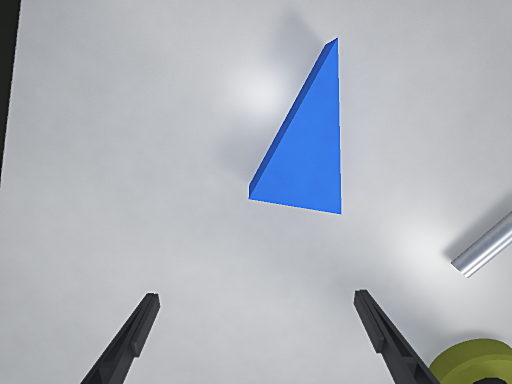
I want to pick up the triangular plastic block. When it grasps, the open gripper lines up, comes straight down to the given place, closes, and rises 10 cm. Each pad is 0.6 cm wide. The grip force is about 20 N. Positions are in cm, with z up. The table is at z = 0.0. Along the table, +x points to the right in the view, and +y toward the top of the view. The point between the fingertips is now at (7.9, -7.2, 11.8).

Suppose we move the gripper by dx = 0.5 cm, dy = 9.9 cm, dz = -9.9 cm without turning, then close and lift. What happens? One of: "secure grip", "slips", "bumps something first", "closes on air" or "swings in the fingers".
bumps something first
